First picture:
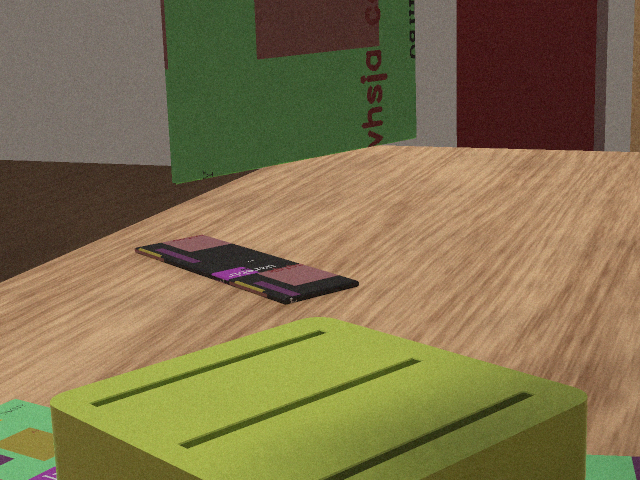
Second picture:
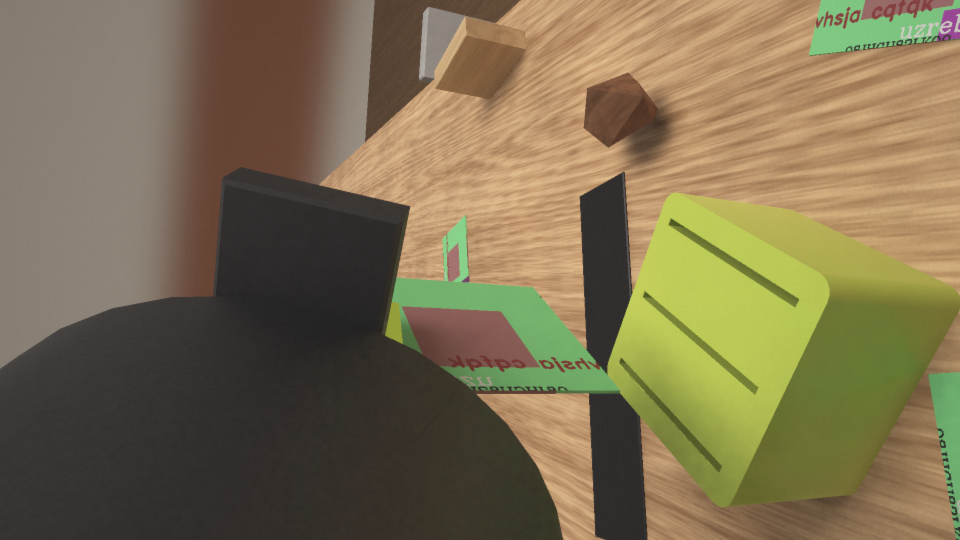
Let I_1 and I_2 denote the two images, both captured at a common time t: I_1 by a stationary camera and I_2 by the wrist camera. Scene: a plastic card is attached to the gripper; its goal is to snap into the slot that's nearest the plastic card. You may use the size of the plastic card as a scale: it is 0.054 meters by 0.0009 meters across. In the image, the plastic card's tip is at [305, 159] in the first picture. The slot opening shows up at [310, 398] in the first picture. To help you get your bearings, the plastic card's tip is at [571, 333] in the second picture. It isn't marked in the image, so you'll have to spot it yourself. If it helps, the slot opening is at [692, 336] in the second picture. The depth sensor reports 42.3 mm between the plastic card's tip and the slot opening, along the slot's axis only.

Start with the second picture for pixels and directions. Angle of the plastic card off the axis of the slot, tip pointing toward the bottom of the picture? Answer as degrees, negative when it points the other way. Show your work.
Tip at [571, 333]
30 mm back along its center line: [468, 329]
If it were straight, that would be at [468, 329]
The difference has a component of 0.3 px toward the top of the picture
At about 3.96 px/mm, that's 0.3 / 3.96 = 0.1 mm
Its rear end leans asin(0.1 / 30) = 0° that way
Final answer: 0

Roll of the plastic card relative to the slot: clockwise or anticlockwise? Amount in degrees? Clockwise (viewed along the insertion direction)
0°

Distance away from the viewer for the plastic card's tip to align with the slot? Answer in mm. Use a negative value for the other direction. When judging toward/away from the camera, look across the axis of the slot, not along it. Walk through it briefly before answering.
The second picture: tip at [571, 333], slot at [692, 336]
The first picture: tip at [305, 159], slot at [310, 398]
Let g be the gap along the axis, d the offset away from the second picture's camera, and s the offset downward in the second picture
s ≈ 0.3 mm
In the second picture it looks 31.5 mm out along the axis: 0.75 g + 0.66 d = 31.5
In the first picture it looks 39.6 mm out along the axis: 0.93 g - 0.34 d - 0.11 s = 39.6
Solving: g = 42.4 mm, d = -0.5 mm
Final answer: 0.5

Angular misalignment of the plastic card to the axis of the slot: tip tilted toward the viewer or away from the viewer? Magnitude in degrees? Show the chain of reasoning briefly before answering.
If it were straight, the plastic card would be seen about 59° from end-on
It's seen about 59° from end-on
Its rear end leans 59 - 59 = 0°
Final answer: 0°
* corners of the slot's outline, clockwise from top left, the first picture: [179, 443], [412, 357], [422, 360], [187, 447]
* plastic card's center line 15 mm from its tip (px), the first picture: [302, 68]
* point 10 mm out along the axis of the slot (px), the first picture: [309, 344]
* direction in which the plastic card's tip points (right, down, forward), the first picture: [0.03, 0.97, 0.24]
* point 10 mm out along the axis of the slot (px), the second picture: [665, 335]
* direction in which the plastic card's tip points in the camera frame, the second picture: [0.92, 0.07, 0.39]
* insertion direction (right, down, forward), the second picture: [0.92, 0.07, 0.39]
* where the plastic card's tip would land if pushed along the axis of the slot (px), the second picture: [694, 337]
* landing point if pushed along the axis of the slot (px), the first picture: [313, 397]
